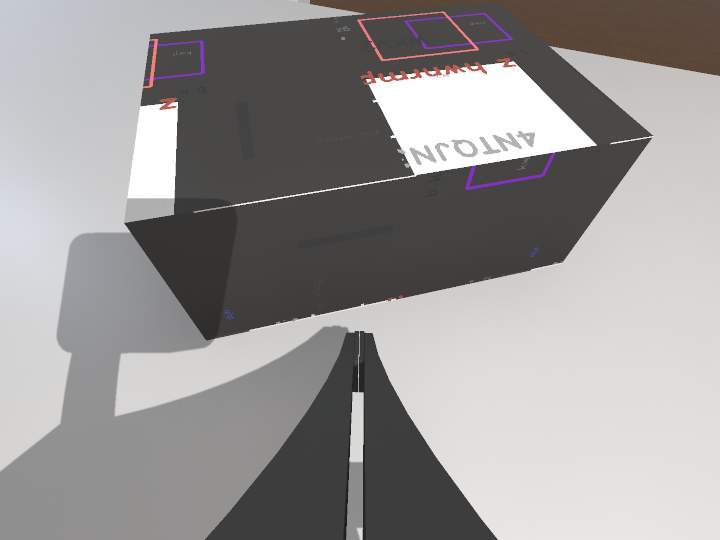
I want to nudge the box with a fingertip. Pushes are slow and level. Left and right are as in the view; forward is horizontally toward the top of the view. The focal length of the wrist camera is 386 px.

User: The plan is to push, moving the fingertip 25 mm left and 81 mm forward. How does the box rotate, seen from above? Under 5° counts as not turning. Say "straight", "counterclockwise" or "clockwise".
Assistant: clockwise

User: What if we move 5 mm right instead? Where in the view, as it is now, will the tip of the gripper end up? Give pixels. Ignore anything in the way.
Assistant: [372, 344]

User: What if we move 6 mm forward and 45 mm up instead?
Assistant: [361, 254]

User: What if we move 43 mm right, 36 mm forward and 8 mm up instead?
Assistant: [468, 254]
